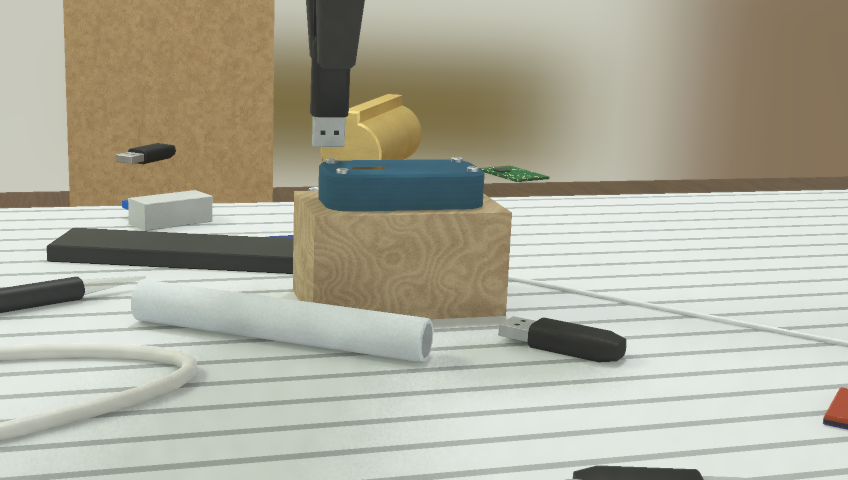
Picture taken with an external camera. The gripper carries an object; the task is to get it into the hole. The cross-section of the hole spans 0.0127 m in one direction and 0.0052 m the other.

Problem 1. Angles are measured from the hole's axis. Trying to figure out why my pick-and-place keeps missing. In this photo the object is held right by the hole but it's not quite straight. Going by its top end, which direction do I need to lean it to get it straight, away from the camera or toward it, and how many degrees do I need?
Away from the camera, 3°
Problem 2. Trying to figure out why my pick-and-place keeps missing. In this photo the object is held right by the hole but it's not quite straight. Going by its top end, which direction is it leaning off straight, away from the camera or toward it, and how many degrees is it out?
Toward the camera, 3°
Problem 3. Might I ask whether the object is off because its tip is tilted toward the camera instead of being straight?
No
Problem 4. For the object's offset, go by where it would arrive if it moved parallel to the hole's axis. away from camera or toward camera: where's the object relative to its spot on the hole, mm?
away from camera, 11.1 mm
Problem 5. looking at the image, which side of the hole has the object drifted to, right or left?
left
